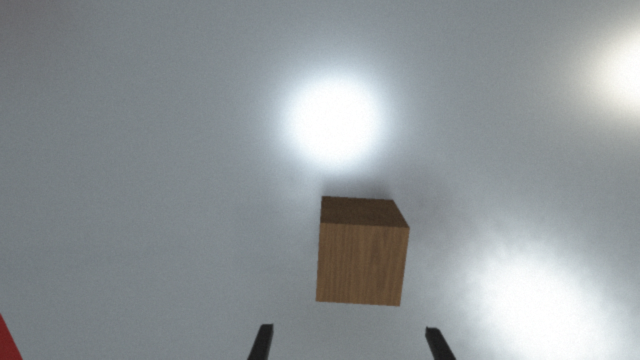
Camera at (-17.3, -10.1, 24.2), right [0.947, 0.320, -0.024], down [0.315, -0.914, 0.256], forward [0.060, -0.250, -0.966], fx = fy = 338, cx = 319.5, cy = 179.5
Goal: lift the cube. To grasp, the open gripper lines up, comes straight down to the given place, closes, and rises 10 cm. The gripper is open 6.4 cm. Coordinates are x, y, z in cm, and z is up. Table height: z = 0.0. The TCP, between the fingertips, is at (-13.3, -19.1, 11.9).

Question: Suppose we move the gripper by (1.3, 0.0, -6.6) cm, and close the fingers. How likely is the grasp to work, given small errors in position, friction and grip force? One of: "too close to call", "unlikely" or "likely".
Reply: too close to call
